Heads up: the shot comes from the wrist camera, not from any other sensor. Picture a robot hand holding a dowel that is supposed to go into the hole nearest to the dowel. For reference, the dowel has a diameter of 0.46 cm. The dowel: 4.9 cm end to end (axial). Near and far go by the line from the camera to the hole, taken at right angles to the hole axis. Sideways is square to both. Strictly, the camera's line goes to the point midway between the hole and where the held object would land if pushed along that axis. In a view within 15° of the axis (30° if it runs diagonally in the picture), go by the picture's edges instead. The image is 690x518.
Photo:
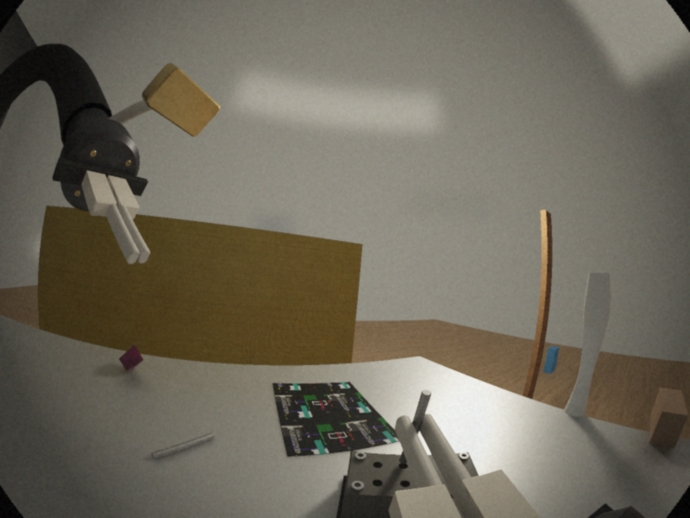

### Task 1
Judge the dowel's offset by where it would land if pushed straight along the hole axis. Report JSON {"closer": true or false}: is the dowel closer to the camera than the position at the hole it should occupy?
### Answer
{"closer": false}
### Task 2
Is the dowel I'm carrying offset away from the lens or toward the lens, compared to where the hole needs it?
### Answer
It's offset away from the lens.
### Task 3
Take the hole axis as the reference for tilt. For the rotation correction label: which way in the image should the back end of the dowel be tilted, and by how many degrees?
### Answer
Left, 3.1°
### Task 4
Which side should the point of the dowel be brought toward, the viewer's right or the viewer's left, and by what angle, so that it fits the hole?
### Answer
The viewer's right, 3.1°
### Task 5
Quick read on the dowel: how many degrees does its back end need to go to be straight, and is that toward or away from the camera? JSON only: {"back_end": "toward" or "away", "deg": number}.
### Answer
{"back_end": "away", "deg": 6.8}
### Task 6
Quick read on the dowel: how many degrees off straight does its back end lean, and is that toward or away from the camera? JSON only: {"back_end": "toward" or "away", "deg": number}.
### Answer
{"back_end": "toward", "deg": 6.8}
